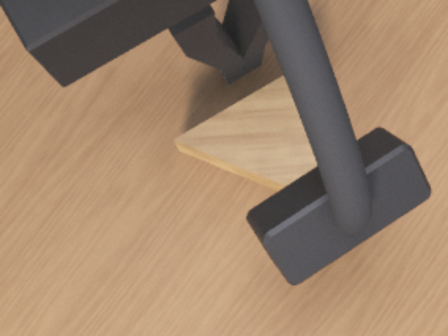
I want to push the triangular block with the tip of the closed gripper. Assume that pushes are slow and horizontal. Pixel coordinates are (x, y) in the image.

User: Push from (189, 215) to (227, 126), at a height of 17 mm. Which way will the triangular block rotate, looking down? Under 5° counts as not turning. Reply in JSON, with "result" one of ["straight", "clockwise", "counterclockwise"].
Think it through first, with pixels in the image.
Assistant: In the image, it goes mostly up.
The center of mass is at (268, 138).
The push's line passes left of the center of mass.
Pushing up, left of the center of mass, turns it clockwise.
Answer: {"result": "clockwise"}
